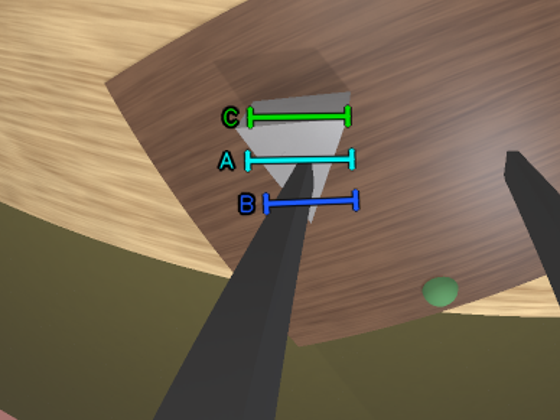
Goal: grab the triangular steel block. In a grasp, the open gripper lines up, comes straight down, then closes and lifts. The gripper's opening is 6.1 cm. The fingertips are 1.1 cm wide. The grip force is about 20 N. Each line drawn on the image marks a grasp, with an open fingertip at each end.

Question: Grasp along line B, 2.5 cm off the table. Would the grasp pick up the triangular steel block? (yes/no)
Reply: no
